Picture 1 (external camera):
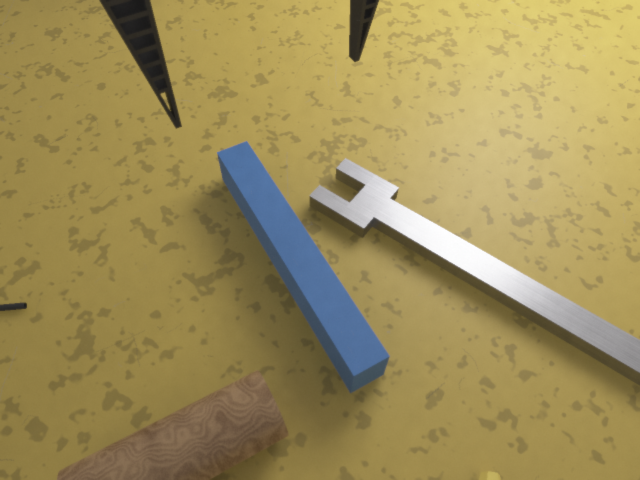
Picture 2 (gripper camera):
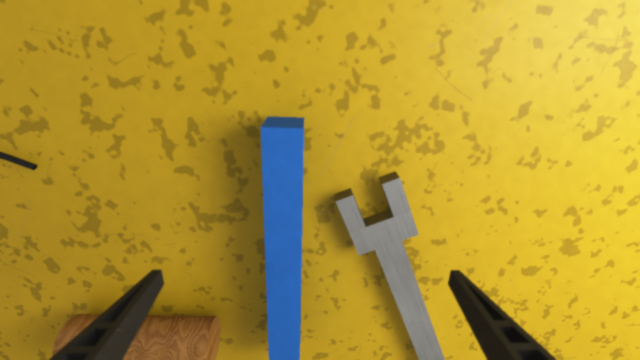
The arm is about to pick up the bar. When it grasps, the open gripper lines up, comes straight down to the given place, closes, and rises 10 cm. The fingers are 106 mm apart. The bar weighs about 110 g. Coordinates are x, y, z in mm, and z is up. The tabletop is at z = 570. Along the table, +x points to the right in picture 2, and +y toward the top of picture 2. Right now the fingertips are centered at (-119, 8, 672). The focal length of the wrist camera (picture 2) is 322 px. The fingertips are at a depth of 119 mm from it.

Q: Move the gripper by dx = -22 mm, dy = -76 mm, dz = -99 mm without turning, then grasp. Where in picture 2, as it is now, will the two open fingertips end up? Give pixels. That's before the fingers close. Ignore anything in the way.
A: (208, 272) and (351, 272)

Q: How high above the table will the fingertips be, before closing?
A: 3 mm

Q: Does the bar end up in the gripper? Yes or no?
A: Yes

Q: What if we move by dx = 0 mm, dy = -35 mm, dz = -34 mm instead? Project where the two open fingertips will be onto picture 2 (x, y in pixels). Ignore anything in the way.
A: (205, 288) and (412, 288)

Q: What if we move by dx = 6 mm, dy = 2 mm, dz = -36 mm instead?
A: (207, 221) and (430, 223)
